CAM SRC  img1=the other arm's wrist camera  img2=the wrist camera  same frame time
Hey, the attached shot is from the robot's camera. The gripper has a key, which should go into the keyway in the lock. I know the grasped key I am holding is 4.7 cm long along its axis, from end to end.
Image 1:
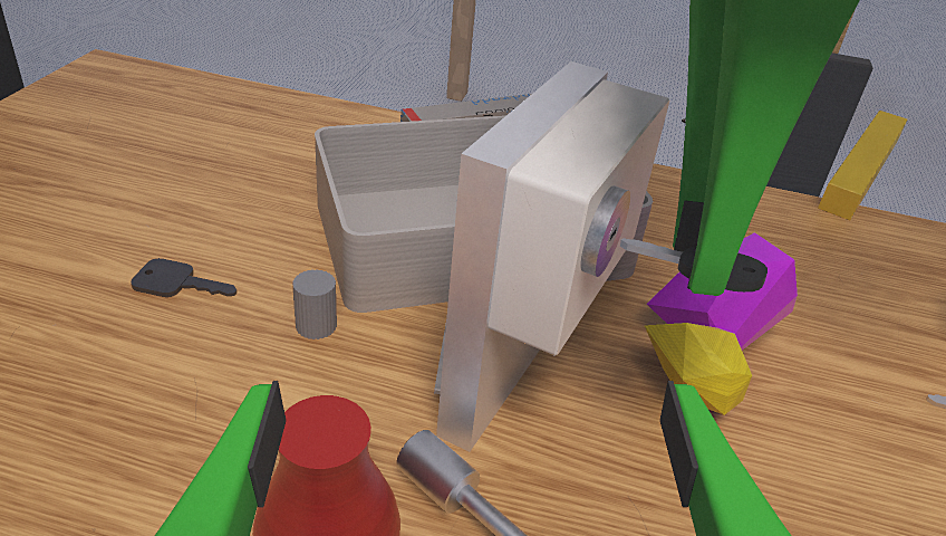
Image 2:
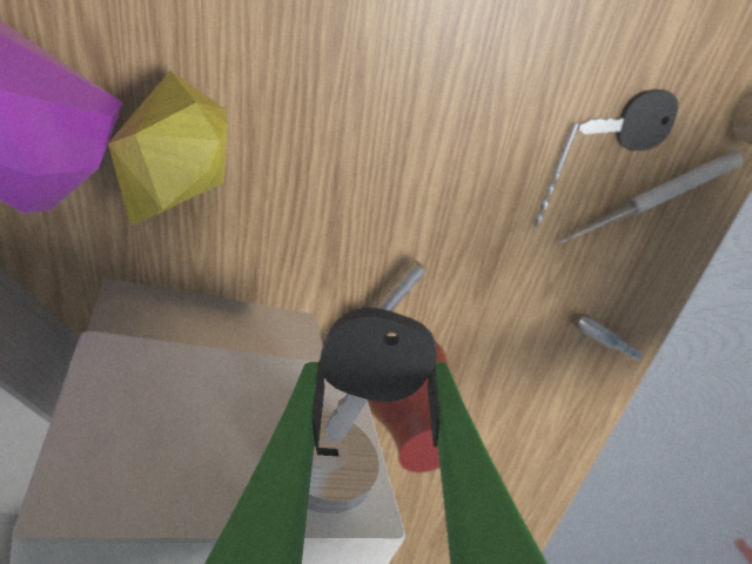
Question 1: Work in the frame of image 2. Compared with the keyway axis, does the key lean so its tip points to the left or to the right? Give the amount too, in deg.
3° left

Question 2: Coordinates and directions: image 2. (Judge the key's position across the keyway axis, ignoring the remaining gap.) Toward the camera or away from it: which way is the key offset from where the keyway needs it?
Away

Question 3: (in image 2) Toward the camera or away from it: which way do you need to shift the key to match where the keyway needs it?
Toward

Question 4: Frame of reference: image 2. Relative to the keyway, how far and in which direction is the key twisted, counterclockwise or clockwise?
It's twisted 13° clockwise.

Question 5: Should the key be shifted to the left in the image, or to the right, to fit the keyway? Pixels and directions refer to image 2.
It should be shifted to the right.

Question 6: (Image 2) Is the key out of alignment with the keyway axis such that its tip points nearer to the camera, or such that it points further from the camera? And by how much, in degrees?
5° further

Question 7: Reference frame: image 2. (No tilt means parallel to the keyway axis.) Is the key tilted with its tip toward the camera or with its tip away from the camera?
It's tilted 5° with its tip away from the camera.
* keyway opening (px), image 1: [613, 234]
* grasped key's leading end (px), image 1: [621, 242]
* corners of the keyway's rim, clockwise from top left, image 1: [617, 226], [615, 232], [609, 242], [610, 235]
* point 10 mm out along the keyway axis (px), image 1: [641, 244]
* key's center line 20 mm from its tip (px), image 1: [679, 257]
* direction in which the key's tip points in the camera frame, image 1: [-0.88, -0.26, 0.39]
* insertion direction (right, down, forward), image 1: [-0.88, -0.34, 0.32]
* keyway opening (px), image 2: [327, 451]
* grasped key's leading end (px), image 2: [330, 438]
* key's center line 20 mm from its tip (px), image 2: [356, 393]
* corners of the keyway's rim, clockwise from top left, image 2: [315, 447], [337, 448], [339, 456], [317, 455]
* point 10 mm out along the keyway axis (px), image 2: [339, 427]
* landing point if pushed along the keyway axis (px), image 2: [326, 446]
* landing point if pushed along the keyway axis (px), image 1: [612, 239]

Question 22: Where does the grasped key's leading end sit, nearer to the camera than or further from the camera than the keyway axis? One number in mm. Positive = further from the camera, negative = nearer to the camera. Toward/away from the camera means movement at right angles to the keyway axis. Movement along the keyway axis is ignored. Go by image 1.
1.1
